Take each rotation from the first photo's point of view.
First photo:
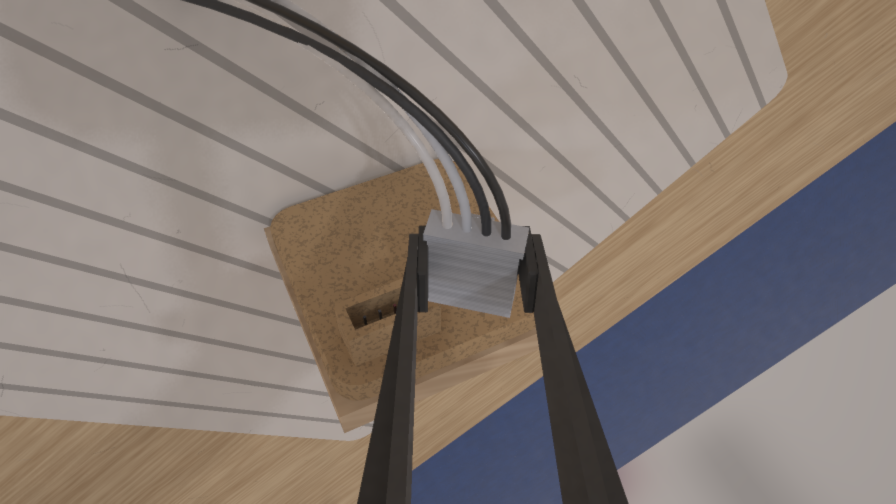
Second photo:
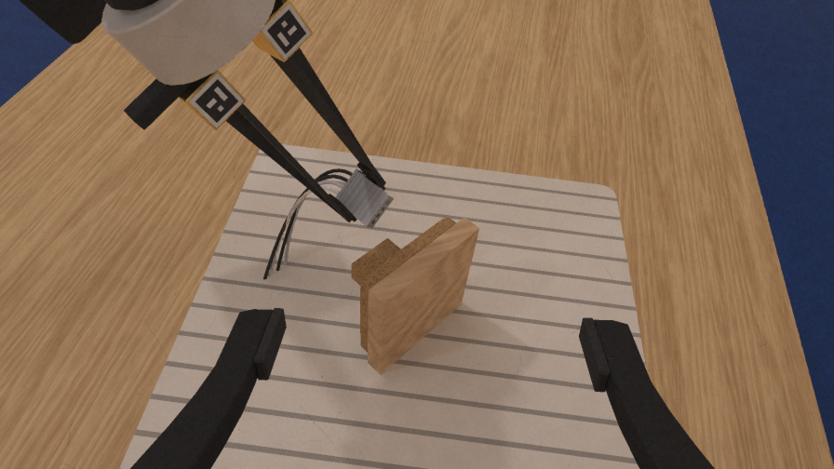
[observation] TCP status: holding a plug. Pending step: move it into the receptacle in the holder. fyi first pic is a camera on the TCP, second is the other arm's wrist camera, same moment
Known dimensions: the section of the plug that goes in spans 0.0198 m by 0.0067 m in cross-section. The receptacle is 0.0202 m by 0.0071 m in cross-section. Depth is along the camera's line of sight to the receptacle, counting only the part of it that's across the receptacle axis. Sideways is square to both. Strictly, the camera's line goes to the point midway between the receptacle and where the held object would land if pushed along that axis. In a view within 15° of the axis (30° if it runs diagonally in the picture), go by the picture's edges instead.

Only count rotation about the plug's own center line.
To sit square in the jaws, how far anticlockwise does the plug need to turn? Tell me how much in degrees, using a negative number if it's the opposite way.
14
